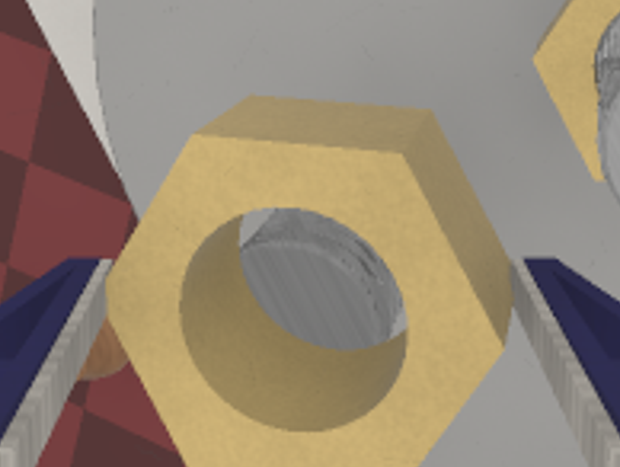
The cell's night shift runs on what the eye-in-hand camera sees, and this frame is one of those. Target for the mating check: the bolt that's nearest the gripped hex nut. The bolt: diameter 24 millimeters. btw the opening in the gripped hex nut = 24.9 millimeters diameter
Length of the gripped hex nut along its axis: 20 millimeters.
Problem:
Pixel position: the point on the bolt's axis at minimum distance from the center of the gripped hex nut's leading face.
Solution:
(286, 334)

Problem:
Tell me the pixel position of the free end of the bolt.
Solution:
(290, 329)

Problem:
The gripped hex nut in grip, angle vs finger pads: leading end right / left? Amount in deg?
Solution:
14° right

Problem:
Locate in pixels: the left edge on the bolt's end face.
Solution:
(209, 320)

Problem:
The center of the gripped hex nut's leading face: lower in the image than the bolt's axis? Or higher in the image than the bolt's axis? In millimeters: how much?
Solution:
11 mm higher

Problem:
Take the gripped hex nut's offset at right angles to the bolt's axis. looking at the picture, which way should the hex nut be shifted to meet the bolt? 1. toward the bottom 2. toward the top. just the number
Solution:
1

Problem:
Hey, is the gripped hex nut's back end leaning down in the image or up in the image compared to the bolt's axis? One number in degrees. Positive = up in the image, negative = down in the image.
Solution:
0

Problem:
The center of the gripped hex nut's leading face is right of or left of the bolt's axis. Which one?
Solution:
right

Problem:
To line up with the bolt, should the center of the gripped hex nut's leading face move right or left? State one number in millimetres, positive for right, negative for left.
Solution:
-6

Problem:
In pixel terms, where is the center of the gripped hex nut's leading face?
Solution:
(335, 254)

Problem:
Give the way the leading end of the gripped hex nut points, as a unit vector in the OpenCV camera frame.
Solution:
[0.25, -0.16, 0.96]

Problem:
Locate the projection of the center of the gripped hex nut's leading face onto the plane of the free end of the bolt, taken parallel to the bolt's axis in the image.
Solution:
(338, 249)

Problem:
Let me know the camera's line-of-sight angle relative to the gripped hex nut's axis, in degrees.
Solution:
24

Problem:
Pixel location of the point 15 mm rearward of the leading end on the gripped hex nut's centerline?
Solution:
(303, 301)
